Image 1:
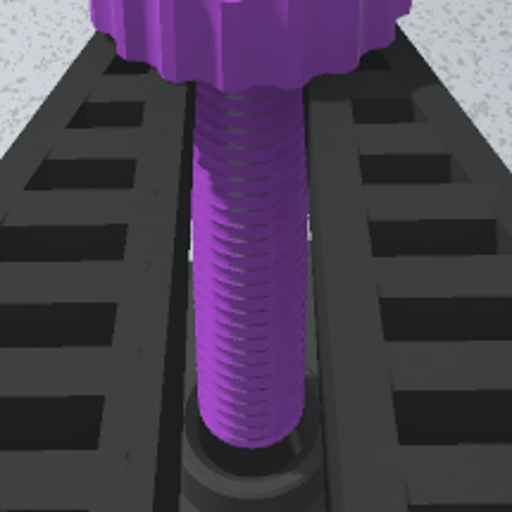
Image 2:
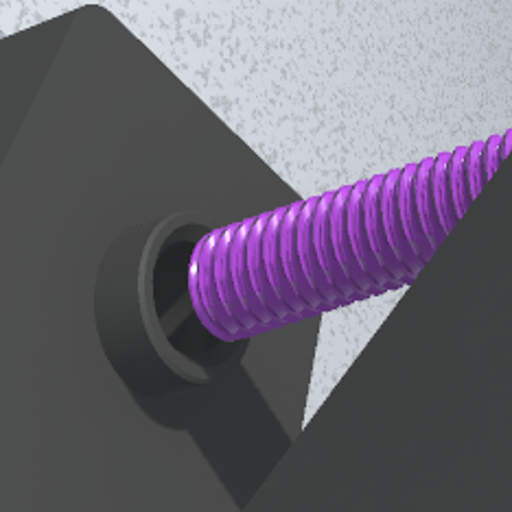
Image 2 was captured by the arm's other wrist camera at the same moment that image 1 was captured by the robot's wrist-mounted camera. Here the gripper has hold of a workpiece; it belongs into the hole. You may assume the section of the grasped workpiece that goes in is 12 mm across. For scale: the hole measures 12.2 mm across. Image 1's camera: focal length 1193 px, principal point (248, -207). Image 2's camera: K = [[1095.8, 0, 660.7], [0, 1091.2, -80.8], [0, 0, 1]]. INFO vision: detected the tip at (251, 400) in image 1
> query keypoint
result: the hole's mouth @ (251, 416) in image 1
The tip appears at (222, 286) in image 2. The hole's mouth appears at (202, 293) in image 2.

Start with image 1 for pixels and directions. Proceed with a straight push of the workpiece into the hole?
Yes. It's lined up and straight, so guide it straight in.
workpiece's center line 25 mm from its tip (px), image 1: (250, 236)
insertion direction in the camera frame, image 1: [0.01, 0.89, 0.46]
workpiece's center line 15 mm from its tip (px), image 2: (346, 244)
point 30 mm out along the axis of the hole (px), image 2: (453, 209)
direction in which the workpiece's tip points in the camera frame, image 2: [-0.93, 0.34, 0.16]
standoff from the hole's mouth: 2 mm
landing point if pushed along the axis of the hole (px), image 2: (202, 292)
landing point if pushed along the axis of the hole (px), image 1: (251, 415)
